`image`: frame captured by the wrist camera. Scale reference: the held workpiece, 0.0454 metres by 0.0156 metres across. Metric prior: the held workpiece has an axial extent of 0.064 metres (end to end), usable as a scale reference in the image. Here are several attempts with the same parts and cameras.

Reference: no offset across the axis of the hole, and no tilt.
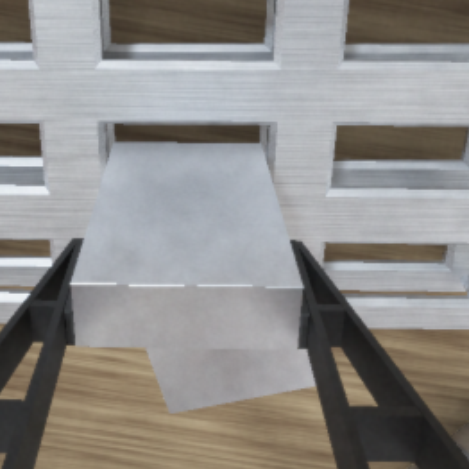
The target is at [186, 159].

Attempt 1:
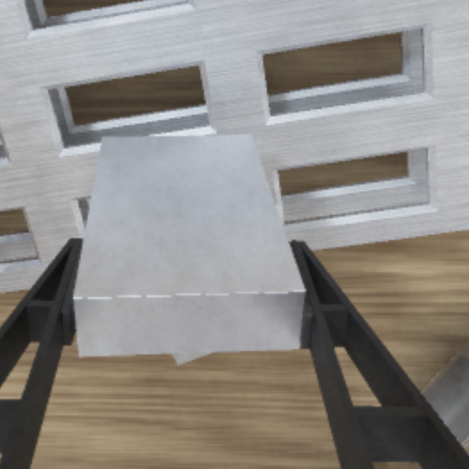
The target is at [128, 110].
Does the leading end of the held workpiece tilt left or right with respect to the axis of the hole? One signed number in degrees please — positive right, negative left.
-4
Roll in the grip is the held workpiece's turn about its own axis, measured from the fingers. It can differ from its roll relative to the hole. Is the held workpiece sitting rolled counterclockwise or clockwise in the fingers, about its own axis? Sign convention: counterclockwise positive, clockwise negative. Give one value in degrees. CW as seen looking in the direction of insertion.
0
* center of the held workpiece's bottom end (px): [176, 157]
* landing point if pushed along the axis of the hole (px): [178, 132]

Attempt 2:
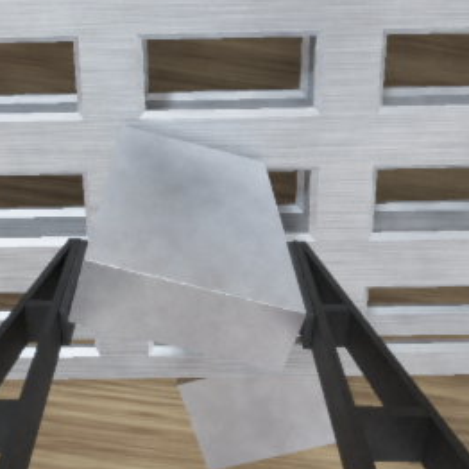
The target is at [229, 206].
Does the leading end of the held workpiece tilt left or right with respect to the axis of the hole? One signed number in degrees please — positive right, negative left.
1
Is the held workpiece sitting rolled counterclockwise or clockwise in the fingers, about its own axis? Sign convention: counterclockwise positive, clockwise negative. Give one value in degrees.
-16
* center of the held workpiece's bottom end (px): [186, 165]
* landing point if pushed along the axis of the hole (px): [186, 163]

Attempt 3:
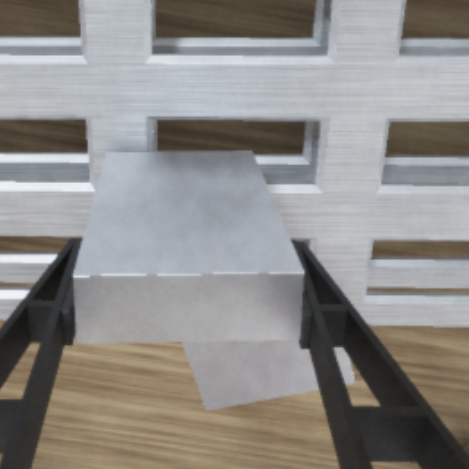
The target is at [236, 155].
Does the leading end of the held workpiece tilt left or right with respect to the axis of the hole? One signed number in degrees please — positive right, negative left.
-3
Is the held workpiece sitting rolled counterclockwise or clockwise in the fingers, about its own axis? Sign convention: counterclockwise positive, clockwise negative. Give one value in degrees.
0
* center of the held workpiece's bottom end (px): [179, 174]
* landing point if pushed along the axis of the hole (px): [179, 171]

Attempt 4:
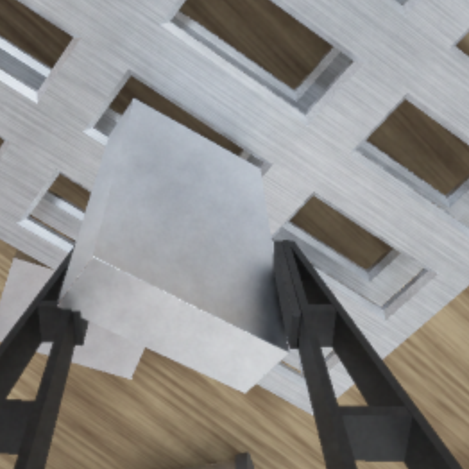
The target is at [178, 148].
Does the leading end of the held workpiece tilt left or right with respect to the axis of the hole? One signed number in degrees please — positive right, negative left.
1
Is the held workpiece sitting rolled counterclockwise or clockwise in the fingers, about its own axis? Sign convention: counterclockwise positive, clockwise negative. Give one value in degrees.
-32
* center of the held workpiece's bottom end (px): [185, 152]
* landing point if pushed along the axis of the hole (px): [185, 142]

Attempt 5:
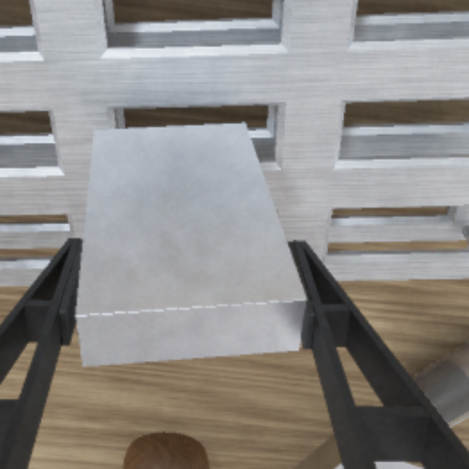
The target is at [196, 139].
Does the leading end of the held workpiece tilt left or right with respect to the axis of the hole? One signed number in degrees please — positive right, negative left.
-5
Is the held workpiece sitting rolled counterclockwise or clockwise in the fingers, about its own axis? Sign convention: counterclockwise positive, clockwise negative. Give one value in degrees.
0
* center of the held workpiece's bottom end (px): [170, 147]
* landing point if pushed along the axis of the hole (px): [171, 130]

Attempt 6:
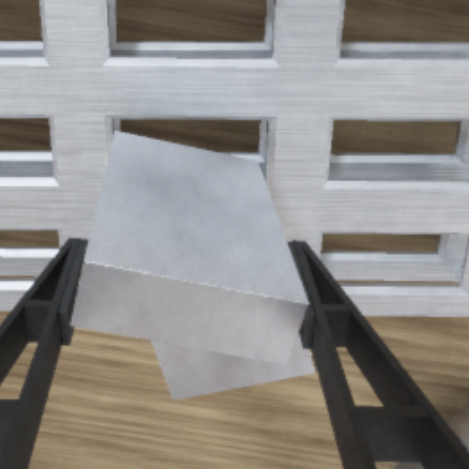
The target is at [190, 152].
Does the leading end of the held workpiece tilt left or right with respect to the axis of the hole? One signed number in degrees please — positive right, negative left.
-2
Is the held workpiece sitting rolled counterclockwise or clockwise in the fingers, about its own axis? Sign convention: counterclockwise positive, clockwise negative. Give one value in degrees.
-13
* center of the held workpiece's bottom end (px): [181, 168]
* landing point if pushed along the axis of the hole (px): [181, 151]

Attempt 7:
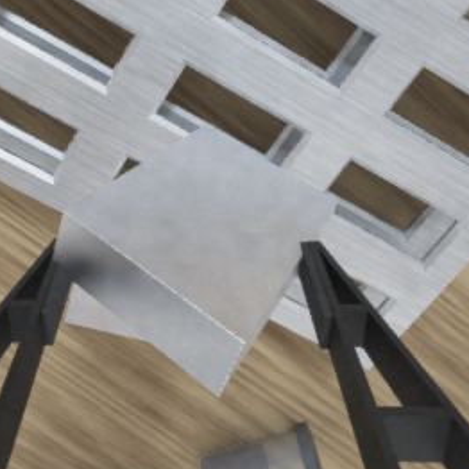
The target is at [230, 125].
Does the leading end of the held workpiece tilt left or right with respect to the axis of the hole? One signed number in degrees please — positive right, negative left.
28
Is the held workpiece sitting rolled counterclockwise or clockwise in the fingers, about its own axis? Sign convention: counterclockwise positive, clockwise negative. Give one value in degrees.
-19
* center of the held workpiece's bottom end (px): [259, 181]
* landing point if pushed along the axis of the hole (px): [246, 129]
